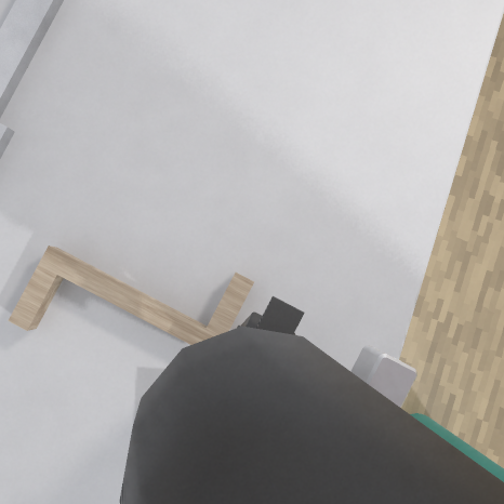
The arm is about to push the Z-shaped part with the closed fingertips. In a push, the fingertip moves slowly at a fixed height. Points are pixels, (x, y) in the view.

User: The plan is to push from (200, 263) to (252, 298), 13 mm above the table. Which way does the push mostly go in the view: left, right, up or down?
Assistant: right

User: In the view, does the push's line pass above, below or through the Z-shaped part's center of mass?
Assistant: Above it

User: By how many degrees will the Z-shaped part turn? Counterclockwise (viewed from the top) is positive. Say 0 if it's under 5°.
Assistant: -9
